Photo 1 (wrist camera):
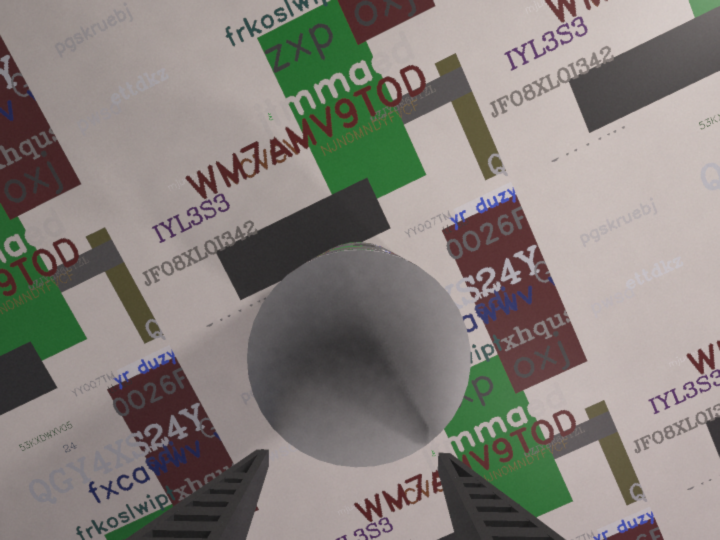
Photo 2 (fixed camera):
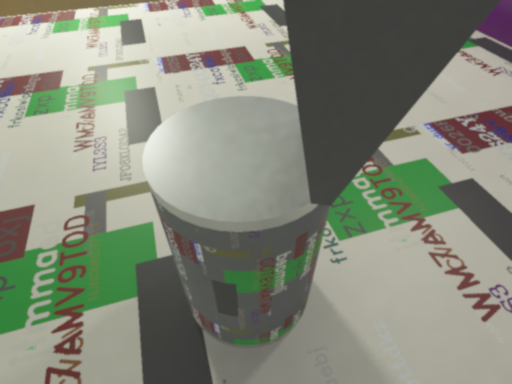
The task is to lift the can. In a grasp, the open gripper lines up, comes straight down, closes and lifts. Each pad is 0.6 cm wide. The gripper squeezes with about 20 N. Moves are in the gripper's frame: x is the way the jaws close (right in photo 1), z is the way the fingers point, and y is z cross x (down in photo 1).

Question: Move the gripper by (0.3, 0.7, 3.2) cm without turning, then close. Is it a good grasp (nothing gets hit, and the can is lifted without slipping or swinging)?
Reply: No
